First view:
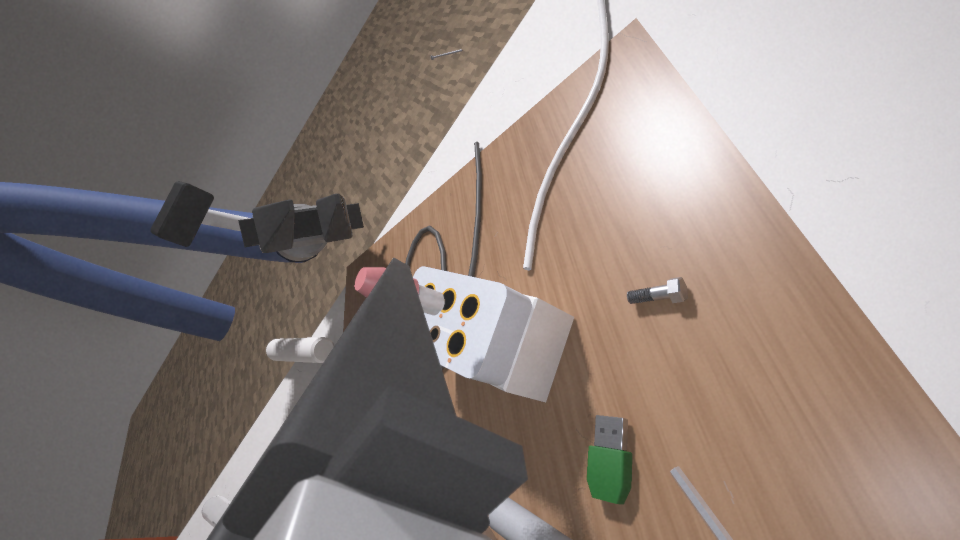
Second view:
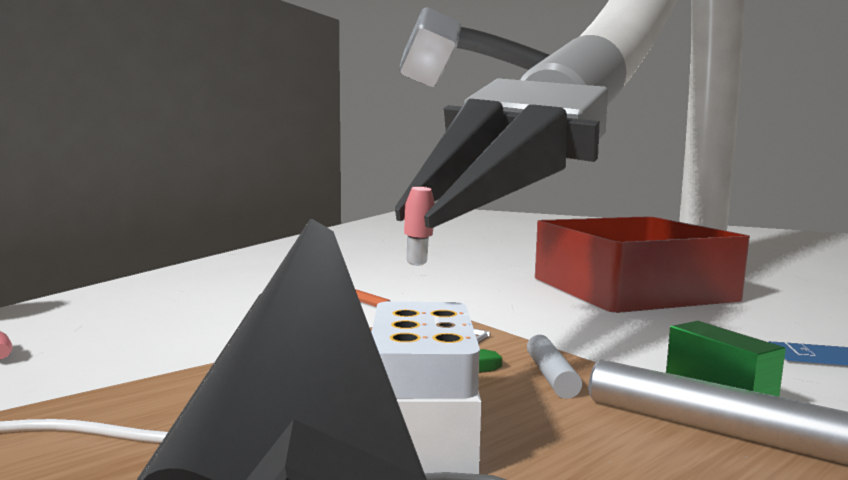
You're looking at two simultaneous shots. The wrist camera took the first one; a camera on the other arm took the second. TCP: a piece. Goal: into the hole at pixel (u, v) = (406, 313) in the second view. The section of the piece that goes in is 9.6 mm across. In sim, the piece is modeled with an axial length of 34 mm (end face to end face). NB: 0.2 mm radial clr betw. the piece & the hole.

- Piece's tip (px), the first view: (439, 304)
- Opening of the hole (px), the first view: (469, 307)
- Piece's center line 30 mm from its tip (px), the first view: (371, 282)
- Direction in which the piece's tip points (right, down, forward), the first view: [0.76, 0.31, 0.57]
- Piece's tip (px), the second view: (416, 263)
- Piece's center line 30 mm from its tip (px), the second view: (420, 197)
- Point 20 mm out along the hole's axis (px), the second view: (406, 269)
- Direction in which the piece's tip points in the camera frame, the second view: [-0.07, 0.96, 0.28]
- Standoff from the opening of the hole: 21.1 mm
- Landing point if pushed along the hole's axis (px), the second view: (415, 309)
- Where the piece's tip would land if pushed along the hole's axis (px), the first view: (476, 319)

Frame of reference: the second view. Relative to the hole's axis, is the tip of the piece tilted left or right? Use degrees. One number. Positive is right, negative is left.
-3.1

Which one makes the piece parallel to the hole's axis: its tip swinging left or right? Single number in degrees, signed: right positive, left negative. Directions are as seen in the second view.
+3.1

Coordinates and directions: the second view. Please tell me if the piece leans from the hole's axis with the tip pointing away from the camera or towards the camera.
Away

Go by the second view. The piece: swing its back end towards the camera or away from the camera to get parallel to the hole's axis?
Away

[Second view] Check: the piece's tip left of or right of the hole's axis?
Right

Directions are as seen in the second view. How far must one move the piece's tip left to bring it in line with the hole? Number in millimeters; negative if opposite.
+4.3

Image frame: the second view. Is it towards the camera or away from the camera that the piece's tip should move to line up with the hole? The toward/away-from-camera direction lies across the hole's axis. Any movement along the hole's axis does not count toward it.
Towards

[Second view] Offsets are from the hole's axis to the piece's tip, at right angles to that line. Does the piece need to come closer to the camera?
Yes.
